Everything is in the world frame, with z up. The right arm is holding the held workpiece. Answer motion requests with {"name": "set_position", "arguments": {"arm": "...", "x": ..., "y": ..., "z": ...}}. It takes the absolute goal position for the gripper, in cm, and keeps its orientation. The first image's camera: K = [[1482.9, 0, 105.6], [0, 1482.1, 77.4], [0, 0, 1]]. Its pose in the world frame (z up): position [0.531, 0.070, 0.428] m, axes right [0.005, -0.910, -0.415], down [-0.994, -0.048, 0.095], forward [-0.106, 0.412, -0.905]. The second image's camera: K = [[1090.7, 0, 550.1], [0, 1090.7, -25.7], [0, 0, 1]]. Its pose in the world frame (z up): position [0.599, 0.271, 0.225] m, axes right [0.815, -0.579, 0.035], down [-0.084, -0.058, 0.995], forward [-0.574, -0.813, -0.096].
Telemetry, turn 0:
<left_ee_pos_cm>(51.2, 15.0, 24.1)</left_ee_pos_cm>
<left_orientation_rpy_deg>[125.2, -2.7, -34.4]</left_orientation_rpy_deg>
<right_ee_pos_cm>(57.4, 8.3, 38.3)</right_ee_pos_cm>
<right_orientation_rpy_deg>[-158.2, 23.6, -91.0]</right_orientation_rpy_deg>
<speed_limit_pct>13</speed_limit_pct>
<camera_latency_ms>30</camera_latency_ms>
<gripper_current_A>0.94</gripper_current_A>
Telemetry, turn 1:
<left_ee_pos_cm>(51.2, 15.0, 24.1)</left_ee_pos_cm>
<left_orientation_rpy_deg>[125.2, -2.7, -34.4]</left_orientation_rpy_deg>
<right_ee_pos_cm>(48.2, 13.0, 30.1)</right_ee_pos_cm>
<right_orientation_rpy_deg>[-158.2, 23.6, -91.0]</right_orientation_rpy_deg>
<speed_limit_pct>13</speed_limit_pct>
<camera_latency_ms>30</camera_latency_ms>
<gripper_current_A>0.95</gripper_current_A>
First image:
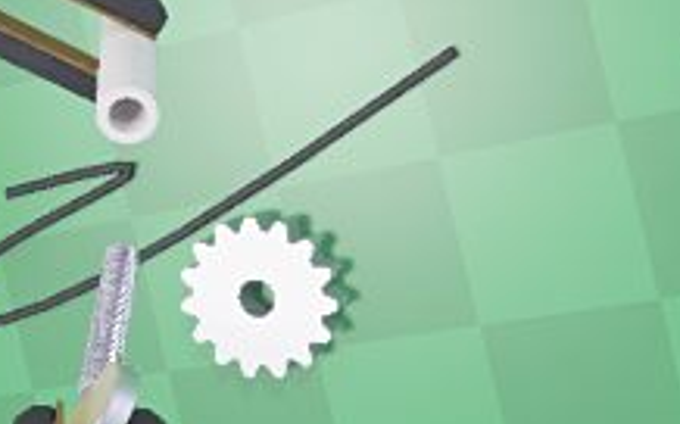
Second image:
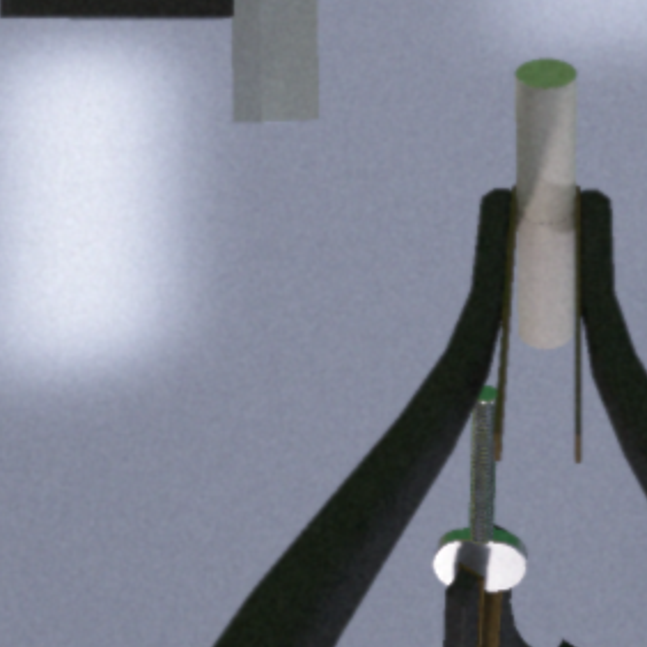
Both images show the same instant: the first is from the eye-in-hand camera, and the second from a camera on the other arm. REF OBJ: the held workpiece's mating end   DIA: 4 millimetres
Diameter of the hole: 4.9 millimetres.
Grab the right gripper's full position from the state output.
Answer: (48.2, 13.0, 30.1)

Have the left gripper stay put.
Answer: {"name": "set_position", "arguments": {"arm": "left", "x": 51.2, "y": 15.0, "z": 24.1}}

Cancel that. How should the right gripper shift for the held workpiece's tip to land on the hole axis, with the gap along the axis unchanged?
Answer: {"name": "set_position", "arguments": {"arm": "right", "x": 49.2, "y": 12.8, "z": 30.4}}
